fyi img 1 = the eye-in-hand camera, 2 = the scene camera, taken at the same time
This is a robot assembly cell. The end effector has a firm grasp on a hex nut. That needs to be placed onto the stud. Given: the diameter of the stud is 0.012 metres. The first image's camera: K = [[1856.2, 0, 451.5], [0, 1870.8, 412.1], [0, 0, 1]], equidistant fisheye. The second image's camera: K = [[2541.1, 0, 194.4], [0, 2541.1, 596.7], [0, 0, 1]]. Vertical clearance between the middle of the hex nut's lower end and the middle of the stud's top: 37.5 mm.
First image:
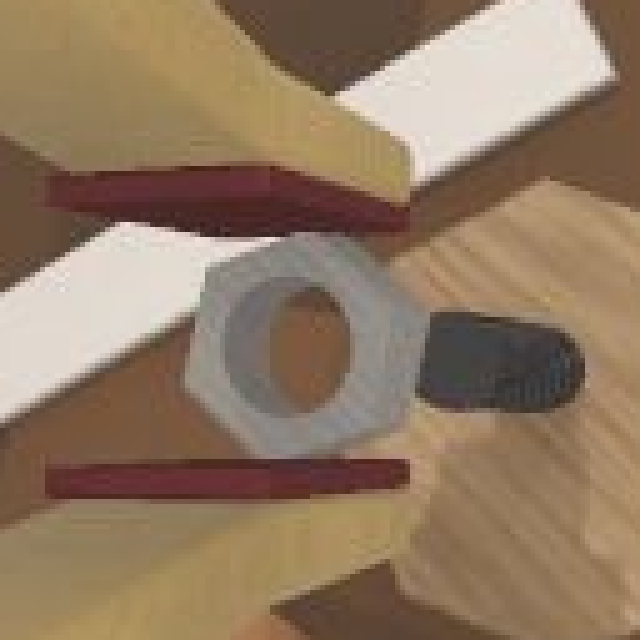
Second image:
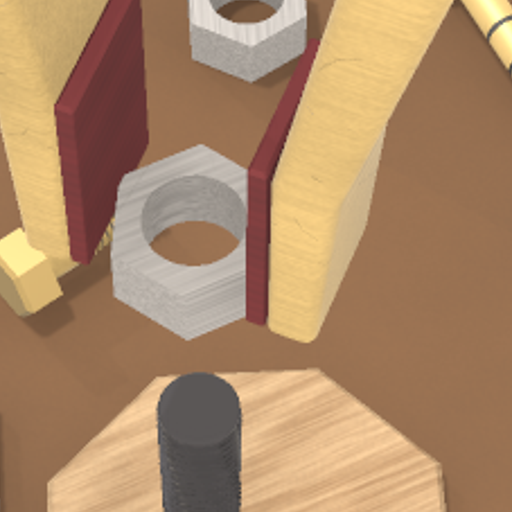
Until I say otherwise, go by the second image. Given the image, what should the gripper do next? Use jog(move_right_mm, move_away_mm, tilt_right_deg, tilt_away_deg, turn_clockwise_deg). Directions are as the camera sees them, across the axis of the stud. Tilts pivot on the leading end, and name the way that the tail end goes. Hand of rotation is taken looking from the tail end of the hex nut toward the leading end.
jog(0.0, 0.0, 0, 0, 0)
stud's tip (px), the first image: (449, 360)
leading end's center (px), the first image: (328, 350)
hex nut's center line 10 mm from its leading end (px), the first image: (287, 347)
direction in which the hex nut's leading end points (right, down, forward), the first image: [0.31, 0.00, 0.95]
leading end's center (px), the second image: (195, 264)
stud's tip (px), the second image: (199, 407)
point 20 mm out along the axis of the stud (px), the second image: (196, 334)
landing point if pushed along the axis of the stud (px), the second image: (199, 407)
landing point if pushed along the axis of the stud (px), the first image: (449, 360)

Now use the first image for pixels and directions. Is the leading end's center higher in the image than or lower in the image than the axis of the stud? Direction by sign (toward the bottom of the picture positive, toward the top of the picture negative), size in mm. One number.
0.0
